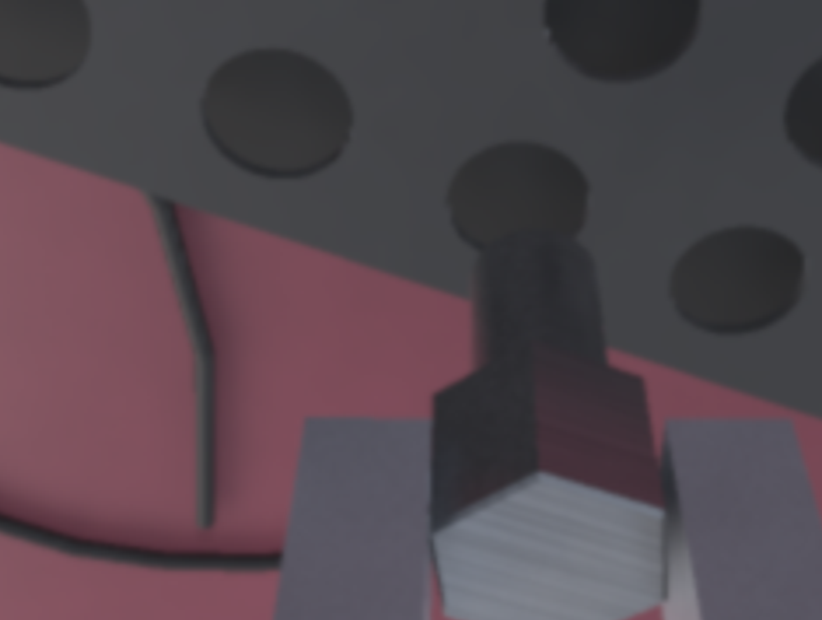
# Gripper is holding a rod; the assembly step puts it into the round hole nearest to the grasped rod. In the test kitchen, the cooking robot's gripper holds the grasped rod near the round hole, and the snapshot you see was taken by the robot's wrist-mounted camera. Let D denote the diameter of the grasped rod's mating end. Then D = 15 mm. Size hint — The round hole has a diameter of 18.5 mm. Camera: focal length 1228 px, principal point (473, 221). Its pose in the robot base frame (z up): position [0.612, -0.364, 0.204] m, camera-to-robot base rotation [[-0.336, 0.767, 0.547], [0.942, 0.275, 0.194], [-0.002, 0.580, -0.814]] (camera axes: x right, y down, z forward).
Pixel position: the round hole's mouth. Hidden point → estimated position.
(518, 203)
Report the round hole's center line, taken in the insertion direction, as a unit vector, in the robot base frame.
[0.00, 0.00, -1.00]
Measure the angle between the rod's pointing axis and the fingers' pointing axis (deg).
0.2°
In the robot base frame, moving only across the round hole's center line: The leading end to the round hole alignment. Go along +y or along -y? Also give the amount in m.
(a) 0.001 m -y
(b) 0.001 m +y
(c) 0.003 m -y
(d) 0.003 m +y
a
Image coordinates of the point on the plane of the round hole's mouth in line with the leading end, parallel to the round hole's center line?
(529, 205)
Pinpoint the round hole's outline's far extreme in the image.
(521, 260)
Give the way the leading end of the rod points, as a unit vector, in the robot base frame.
[0.00, 0.00, -1.00]
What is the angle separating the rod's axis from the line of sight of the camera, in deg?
37.8°
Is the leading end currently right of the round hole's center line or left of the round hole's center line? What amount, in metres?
right, 0.001 m
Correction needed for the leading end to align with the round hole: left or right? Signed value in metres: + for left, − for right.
0.001
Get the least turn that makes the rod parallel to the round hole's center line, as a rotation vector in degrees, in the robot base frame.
[0, 0, 0]
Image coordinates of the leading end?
(533, 269)
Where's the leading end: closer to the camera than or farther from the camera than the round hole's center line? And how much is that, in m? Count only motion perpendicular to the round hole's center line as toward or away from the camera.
farther, 0.001 m
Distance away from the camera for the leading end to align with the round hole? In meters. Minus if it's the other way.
-0.001
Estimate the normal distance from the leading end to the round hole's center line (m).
0.001 m
